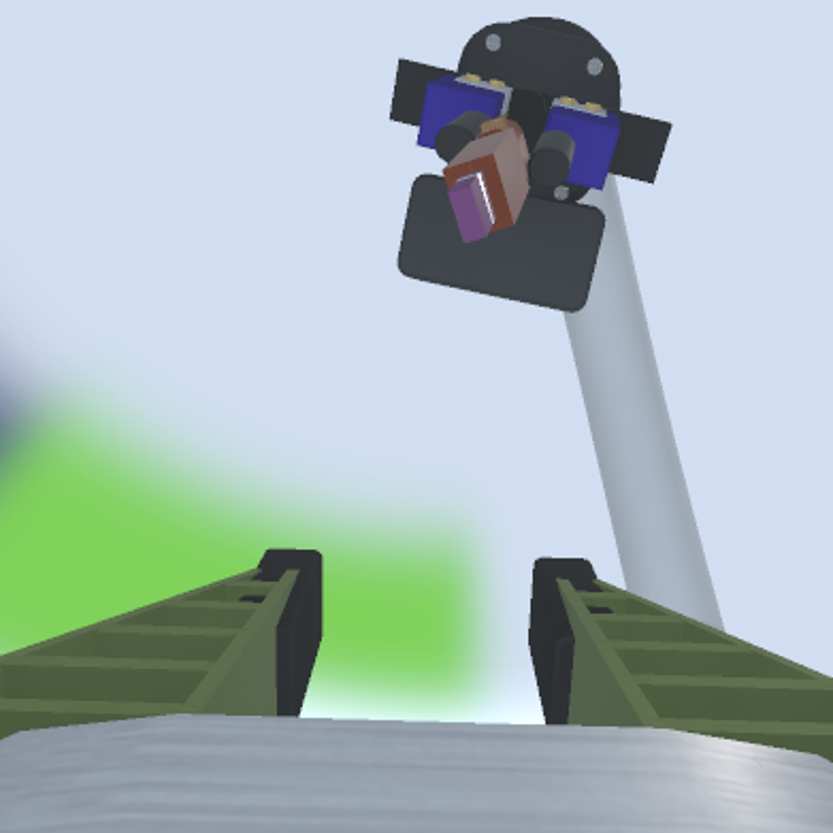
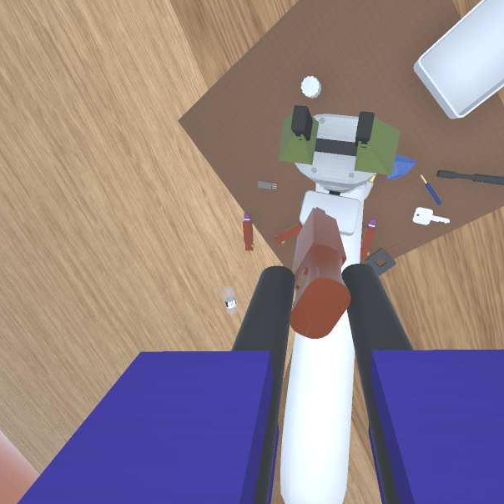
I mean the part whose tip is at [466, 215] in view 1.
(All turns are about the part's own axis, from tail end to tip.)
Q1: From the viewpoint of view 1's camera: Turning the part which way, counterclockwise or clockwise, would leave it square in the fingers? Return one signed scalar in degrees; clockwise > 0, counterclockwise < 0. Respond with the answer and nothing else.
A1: 30.1
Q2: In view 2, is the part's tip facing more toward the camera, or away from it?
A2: Away
